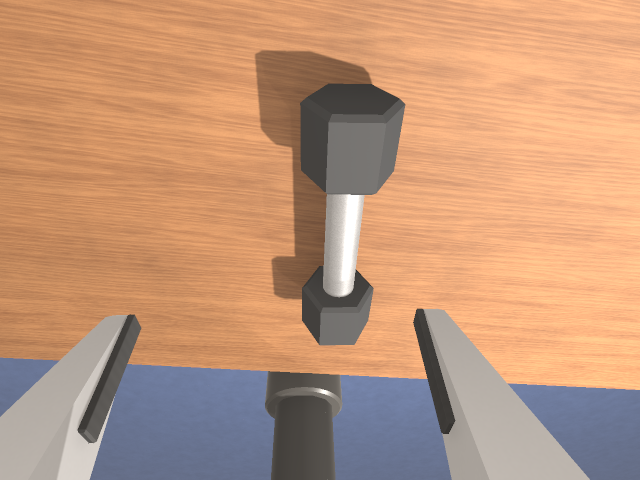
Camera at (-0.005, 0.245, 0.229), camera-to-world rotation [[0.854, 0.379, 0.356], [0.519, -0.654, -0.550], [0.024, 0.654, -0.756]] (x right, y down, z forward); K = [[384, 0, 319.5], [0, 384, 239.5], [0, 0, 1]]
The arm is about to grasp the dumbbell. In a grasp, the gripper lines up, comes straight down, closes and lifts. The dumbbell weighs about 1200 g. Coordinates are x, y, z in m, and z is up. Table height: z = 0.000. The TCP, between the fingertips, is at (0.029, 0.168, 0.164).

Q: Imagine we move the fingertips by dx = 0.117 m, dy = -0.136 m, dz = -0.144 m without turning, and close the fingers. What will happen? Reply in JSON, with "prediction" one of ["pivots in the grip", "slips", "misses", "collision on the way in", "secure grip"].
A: {"prediction": "pivots in the grip"}

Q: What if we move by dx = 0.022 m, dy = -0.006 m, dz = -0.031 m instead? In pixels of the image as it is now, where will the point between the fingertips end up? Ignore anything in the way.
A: (329, 274)

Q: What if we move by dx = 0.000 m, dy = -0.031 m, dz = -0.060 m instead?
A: (252, 244)

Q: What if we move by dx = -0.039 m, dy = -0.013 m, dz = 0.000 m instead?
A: (113, 298)

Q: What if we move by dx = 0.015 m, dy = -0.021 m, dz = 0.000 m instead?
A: (289, 368)

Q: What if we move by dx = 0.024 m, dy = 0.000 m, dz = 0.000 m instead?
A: (352, 343)

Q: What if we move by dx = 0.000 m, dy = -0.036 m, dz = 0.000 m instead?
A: (226, 378)

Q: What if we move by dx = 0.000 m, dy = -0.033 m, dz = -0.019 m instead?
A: (238, 323)

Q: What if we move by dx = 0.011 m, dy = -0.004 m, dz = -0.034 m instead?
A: (305, 256)
